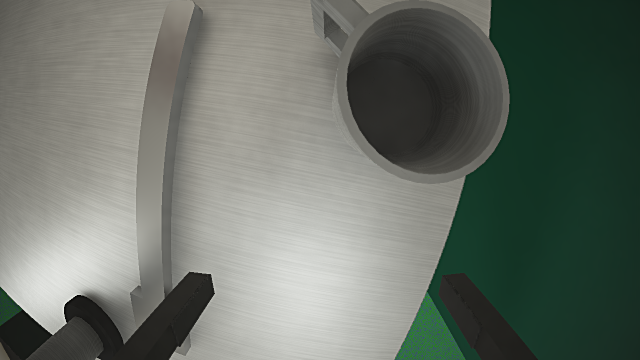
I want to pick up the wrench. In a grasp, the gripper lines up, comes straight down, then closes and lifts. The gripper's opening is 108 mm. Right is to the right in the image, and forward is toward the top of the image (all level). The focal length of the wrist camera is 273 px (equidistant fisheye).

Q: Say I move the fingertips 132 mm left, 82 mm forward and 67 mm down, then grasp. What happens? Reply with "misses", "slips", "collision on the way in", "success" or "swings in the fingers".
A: swings in the fingers
